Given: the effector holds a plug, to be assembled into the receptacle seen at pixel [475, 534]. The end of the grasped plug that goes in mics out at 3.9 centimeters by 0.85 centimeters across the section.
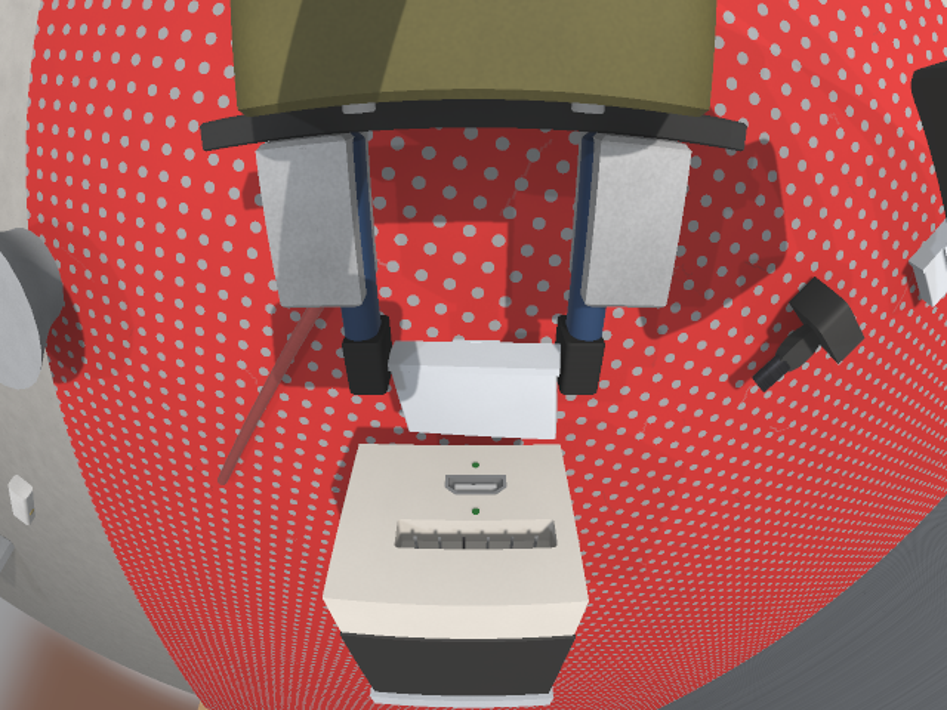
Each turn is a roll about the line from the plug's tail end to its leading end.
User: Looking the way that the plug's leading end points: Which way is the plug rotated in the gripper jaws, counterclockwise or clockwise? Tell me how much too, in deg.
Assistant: Clockwise, 9.9°

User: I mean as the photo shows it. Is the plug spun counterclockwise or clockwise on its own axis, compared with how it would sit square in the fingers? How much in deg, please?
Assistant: Clockwise, 9.9°

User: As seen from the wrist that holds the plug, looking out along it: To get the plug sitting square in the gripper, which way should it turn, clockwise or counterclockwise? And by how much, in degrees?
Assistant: Counterclockwise, 9.9°
